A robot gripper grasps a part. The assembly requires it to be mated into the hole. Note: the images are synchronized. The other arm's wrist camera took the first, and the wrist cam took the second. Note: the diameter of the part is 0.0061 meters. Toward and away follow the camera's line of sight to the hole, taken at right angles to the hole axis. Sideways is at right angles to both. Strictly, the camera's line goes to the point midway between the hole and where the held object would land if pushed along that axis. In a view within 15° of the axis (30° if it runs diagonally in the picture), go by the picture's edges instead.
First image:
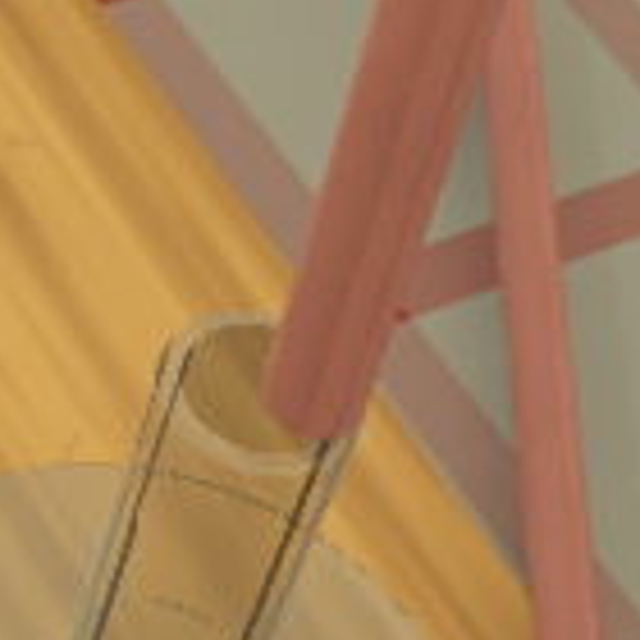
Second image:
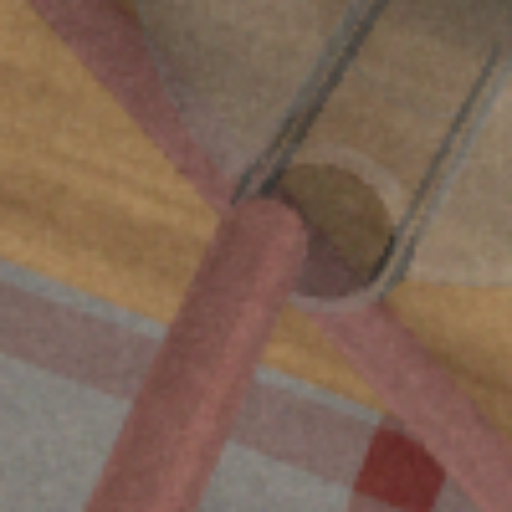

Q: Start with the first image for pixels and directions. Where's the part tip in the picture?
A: (311, 400)
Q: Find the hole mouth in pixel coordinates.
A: (262, 387)
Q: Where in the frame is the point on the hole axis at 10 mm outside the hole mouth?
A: (304, 274)
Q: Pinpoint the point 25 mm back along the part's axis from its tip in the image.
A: (418, 69)
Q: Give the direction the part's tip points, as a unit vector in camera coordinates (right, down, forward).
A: [-0.08, 0.60, 0.79]
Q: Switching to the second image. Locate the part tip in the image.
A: (262, 239)
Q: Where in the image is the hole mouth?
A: (320, 231)
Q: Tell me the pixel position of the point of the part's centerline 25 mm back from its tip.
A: (171, 441)
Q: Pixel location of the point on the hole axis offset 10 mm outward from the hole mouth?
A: (278, 304)
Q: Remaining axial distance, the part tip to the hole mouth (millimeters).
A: 2.1 mm
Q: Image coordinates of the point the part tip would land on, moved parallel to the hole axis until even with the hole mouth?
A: (270, 225)
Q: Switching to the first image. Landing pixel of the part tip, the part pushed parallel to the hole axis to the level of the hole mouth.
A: (302, 422)
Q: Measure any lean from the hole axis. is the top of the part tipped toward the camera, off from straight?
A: no
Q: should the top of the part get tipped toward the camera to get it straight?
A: yes
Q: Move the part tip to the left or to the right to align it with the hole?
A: Left
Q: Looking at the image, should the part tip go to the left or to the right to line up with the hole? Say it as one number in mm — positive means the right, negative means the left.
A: -2.9
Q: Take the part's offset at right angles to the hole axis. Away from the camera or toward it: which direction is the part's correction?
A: Away from the camera.
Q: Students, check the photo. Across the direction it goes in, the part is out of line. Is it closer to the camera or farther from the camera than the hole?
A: Closer
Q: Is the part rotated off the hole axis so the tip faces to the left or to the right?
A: Right
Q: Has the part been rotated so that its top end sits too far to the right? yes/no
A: no
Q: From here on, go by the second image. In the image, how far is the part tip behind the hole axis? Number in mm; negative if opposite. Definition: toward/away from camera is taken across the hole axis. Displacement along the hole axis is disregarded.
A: 1.3
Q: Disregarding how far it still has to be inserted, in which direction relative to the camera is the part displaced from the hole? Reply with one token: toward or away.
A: away
